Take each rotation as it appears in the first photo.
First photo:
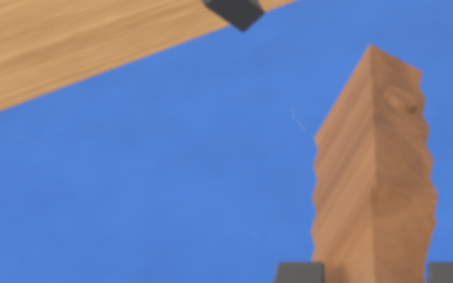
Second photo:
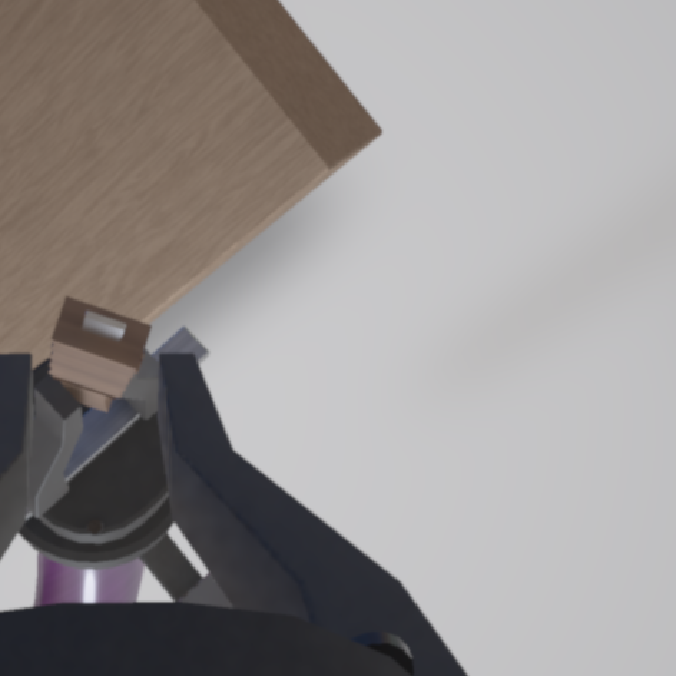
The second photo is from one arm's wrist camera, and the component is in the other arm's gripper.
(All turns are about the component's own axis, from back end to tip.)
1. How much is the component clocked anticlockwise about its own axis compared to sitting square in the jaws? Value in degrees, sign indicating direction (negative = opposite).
-29
